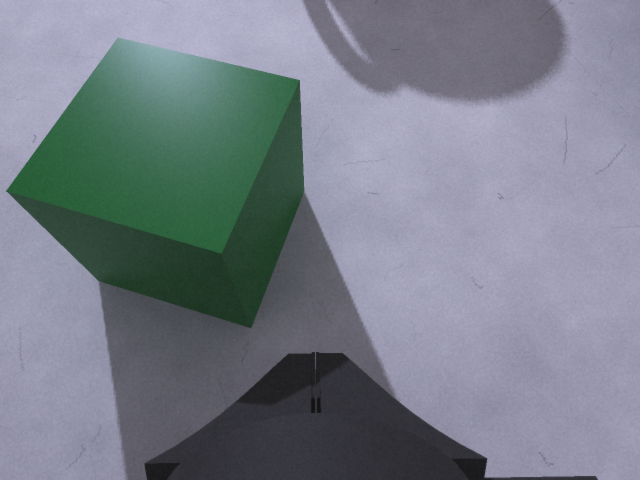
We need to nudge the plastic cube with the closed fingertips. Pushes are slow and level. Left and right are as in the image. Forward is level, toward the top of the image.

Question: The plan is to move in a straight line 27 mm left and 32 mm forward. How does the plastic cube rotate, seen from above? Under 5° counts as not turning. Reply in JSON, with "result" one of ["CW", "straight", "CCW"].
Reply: {"result": "CW"}

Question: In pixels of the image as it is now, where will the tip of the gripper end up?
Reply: [228, 255]
